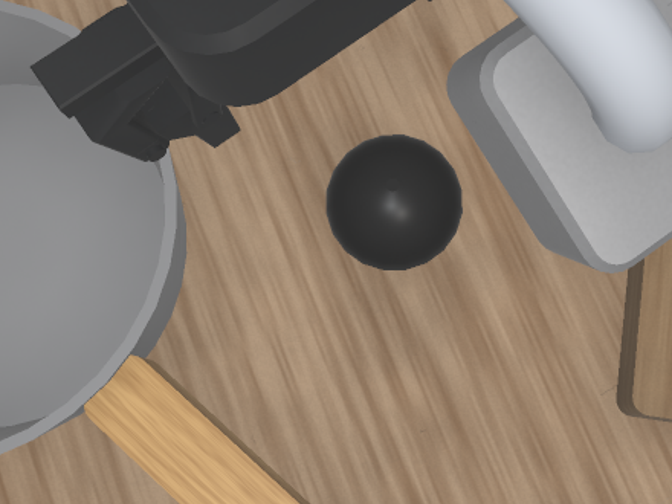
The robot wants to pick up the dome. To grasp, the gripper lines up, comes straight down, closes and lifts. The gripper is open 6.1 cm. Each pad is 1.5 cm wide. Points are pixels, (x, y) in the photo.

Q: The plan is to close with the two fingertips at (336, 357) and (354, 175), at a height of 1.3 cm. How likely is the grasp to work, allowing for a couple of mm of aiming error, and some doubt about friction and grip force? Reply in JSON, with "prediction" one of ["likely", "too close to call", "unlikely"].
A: {"prediction": "unlikely"}
